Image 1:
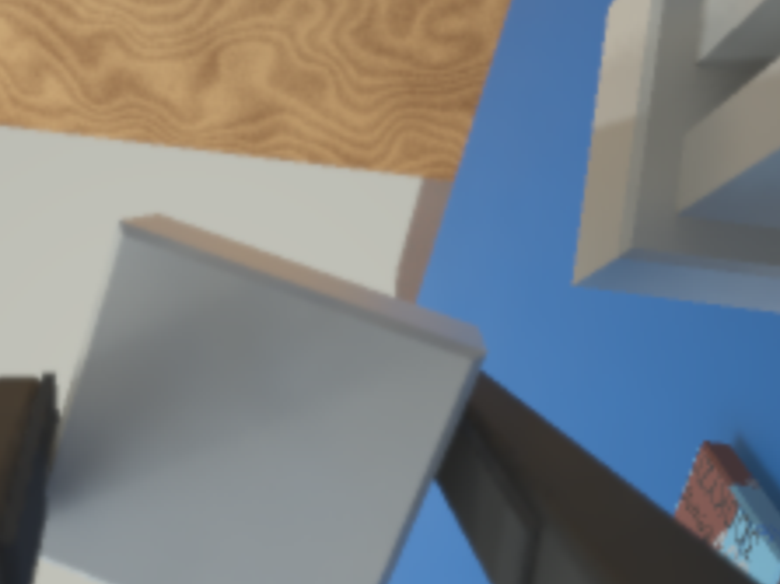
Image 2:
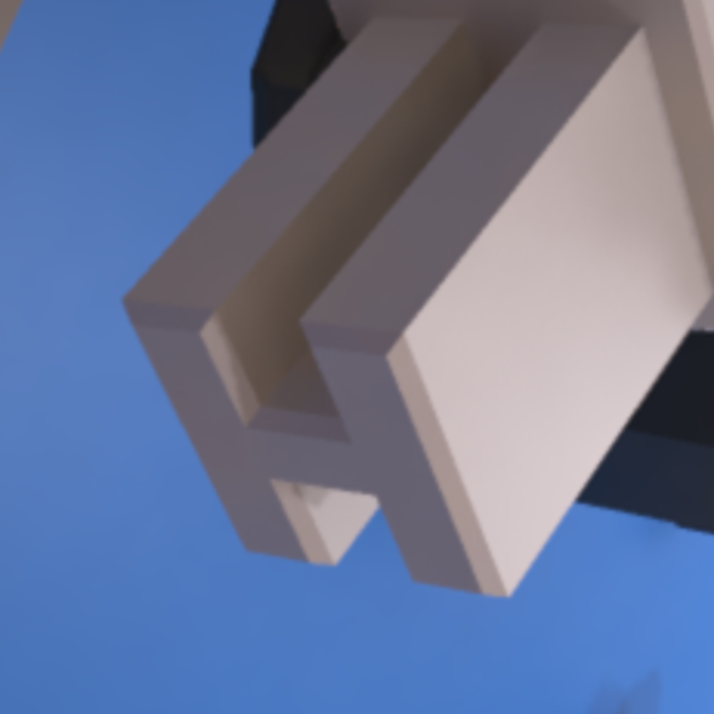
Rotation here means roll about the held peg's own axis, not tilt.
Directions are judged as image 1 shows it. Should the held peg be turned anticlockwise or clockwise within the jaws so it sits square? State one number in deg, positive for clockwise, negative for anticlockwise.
-19

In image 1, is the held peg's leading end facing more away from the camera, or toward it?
away

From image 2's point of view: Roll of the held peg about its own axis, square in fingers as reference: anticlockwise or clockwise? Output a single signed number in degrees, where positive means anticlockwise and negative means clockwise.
19
